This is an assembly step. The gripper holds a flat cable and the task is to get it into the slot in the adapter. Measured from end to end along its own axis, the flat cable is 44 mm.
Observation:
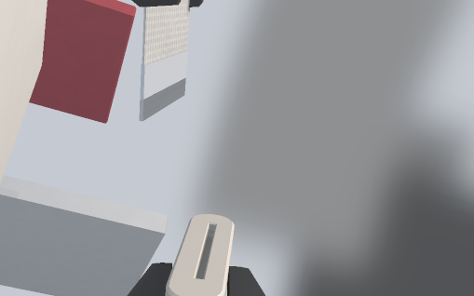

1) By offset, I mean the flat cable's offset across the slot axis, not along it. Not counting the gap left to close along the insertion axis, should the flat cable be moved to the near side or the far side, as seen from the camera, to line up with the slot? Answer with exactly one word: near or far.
near
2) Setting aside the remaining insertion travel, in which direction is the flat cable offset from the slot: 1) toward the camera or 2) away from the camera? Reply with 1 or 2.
2
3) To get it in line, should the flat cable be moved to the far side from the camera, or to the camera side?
To the camera side, 1.5 mm.
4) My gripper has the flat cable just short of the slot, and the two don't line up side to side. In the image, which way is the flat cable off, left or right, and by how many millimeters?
Left, 11.5 mm
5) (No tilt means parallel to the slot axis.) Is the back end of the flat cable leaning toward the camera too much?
Yes
